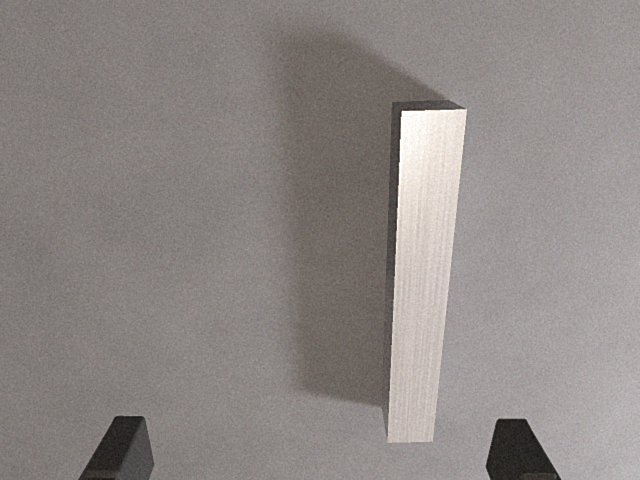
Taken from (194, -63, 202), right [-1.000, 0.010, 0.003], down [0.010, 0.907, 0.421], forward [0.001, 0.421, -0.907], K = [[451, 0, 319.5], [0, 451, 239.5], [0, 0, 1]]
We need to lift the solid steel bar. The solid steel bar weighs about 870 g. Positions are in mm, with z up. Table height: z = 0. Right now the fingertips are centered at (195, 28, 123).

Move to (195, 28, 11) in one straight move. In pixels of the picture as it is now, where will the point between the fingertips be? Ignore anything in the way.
(319, 244)

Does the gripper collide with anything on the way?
Yes

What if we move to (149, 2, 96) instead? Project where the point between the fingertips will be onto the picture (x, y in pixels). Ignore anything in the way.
(484, 292)

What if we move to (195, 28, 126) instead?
(320, 452)

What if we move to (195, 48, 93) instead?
(320, 409)
